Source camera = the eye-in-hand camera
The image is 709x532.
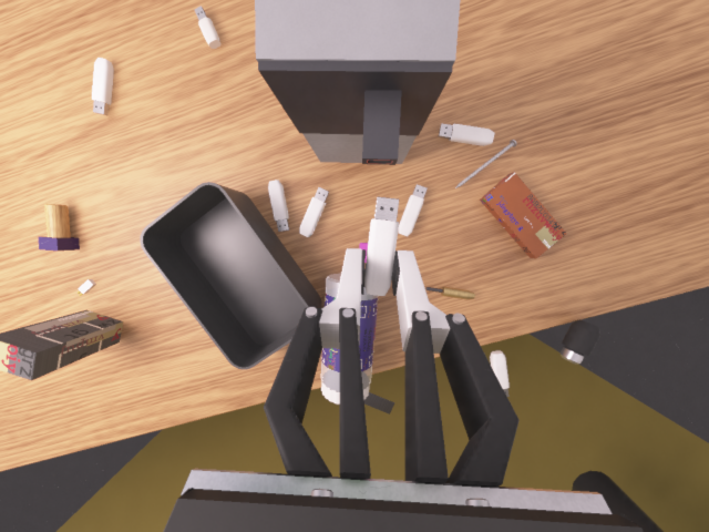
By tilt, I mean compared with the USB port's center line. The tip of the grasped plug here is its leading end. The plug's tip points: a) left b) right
b
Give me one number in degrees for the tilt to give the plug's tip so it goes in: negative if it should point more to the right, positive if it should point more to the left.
+4°
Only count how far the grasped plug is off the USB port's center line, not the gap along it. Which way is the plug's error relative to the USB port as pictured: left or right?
Right
